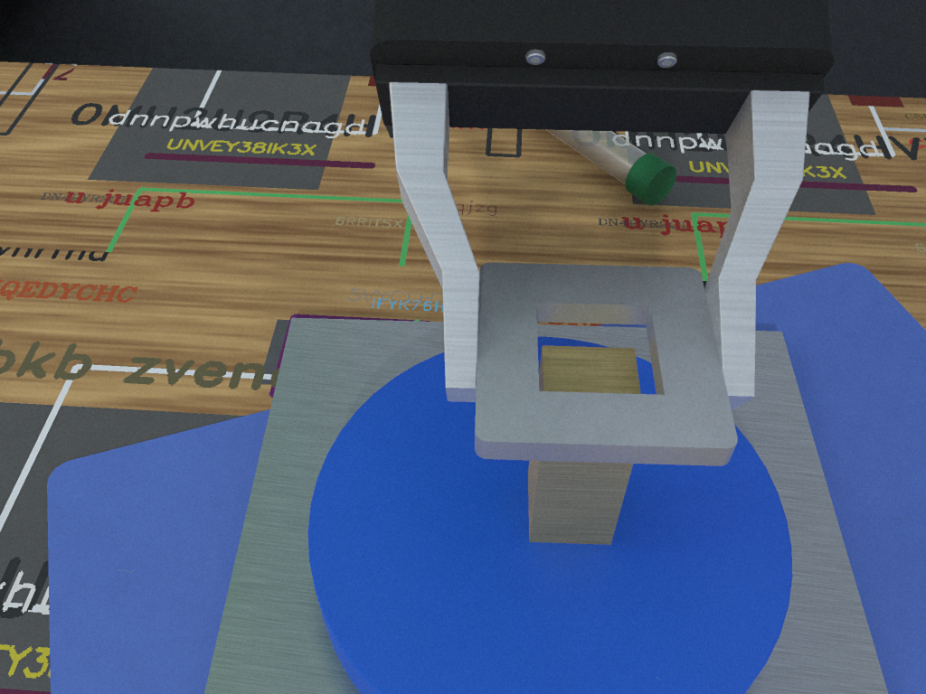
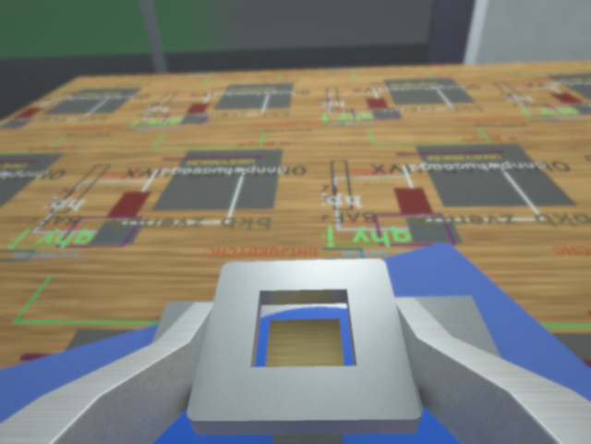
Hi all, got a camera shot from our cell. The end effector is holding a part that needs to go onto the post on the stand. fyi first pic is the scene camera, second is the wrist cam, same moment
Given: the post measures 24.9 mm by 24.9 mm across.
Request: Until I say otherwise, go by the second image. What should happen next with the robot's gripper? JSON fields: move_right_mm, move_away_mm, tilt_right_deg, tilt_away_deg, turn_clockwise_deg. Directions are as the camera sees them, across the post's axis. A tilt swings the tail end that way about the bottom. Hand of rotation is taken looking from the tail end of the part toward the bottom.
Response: {"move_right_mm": 0.0, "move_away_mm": 0.9, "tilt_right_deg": 0, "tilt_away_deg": 0, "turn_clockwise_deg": 0}
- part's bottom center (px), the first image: [593, 365]
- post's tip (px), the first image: [591, 382]
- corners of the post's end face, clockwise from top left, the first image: [542, 345], [634, 348], [644, 422], [545, 419]
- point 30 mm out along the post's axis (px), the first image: [606, 301]
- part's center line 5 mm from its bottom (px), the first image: [596, 352]
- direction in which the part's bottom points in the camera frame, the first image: [0.00, 0.67, 0.75]
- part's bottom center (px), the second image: [304, 339]
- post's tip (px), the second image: [304, 348]
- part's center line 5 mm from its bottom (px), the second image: [303, 329]
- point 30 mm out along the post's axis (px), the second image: [301, 282]
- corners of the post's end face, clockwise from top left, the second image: [269, 319], [339, 318], [345, 382], [264, 383]
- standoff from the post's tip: 5.7 mm
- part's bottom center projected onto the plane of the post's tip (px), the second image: [304, 350]
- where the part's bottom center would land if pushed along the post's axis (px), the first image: [591, 379]
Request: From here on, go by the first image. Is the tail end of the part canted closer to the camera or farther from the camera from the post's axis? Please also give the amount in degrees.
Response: 0°
